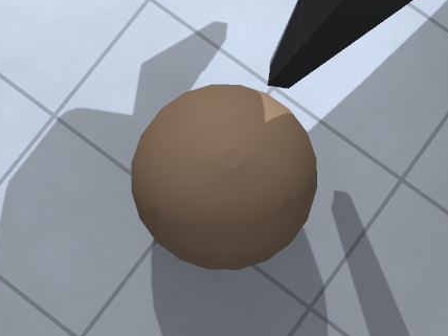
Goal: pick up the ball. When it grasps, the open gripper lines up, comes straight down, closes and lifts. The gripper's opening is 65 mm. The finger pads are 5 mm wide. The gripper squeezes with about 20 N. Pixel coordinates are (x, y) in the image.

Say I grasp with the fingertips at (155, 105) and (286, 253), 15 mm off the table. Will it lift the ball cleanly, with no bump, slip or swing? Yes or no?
Yes
